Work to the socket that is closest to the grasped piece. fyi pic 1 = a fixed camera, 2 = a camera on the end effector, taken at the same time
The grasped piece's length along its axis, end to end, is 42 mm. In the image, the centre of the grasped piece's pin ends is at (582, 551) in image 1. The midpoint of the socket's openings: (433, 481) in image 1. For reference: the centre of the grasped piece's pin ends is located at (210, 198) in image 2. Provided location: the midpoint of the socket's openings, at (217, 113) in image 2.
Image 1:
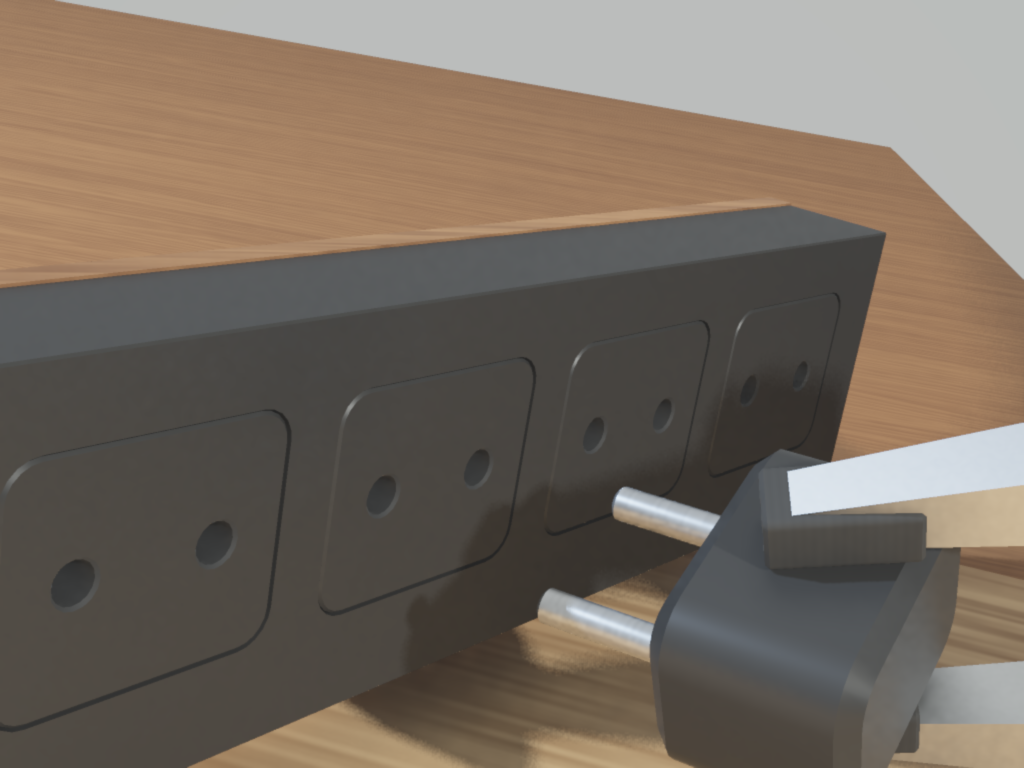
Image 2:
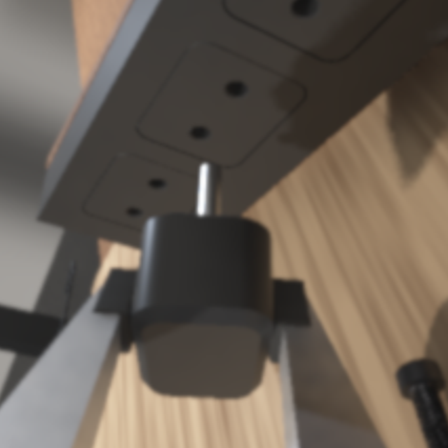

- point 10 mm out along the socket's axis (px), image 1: (490, 508)
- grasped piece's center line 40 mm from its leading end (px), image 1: (895, 656)
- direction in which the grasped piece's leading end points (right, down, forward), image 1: [-0.85, -0.24, 0.46]
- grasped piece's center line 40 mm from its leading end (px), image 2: (201, 356)
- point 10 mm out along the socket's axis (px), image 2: (215, 145)
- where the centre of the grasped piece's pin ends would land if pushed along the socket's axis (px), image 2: (217, 112)
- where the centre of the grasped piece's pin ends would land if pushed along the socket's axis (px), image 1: (433, 481)
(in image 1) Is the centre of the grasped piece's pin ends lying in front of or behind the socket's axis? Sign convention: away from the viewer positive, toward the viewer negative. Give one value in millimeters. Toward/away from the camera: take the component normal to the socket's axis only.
0.0
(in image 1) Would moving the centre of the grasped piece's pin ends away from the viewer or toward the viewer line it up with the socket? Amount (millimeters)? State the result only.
0.0 mm
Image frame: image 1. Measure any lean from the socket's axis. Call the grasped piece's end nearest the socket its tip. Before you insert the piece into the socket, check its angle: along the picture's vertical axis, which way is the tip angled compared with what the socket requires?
Down
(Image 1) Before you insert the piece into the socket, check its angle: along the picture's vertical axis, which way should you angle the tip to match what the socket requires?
Up
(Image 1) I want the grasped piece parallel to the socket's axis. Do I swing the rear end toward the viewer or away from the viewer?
toward
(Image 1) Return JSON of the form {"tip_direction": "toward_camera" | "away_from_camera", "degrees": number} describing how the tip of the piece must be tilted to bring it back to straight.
{"tip_direction": "away_from_camera", "degrees": 6}
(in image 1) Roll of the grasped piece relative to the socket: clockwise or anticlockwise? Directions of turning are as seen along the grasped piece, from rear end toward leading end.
anticlockwise
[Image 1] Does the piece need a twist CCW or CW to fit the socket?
It needs a 27° twist CW.
